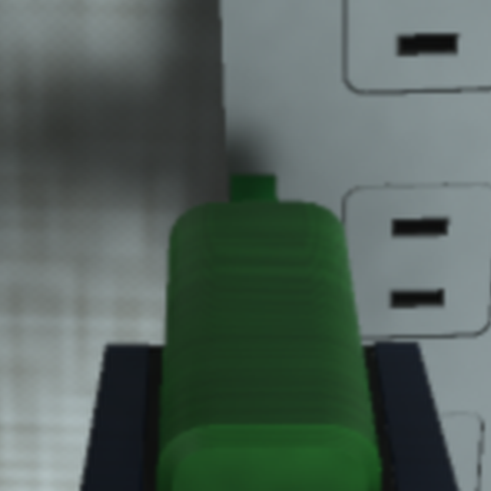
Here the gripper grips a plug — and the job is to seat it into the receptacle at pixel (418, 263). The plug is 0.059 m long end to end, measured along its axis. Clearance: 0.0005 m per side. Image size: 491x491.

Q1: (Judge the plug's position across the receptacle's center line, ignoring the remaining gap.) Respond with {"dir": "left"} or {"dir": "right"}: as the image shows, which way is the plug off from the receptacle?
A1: {"dir": "left"}

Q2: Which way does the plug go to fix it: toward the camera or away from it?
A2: Away from the camera, 12.8 mm.

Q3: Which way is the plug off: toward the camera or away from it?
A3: Toward the camera, 12.8 mm.

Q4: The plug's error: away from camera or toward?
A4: Toward the camera.
